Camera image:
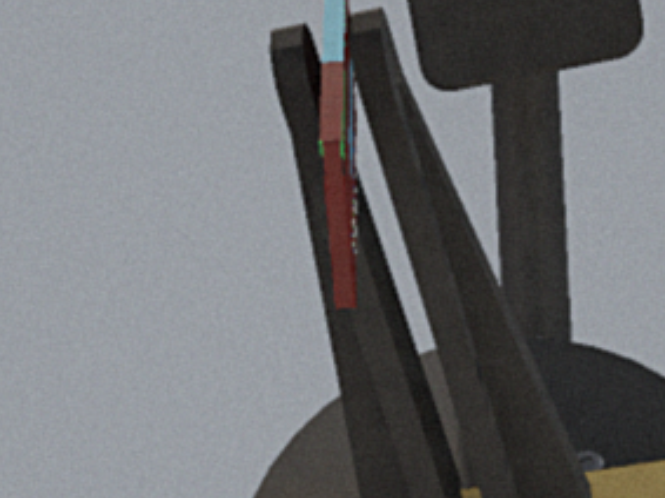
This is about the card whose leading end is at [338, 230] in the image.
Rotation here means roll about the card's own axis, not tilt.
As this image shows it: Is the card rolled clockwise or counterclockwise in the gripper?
Clockwise

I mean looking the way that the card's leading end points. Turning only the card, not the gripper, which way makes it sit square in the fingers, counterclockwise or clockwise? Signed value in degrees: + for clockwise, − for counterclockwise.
+10

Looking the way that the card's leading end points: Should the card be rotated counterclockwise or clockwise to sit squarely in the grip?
Clockwise
